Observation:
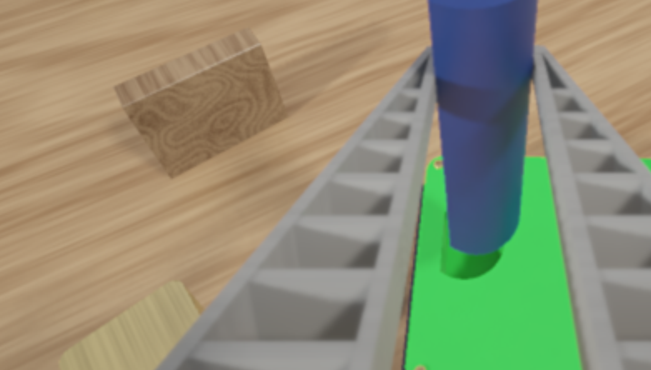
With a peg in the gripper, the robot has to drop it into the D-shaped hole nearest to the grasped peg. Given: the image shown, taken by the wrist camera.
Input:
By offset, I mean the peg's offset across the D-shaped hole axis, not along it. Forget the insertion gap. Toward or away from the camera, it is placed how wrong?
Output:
Too much toward the camera
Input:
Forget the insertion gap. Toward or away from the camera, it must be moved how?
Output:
Away from the camera
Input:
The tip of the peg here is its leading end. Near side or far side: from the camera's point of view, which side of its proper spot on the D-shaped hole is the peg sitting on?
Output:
Near side
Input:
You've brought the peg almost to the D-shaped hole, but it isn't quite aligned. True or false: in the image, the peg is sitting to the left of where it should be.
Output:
False
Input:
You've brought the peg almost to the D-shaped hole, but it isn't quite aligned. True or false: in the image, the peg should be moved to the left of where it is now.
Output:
True
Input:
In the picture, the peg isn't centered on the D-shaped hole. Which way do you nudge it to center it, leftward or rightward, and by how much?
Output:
Leftward, 4.6 mm
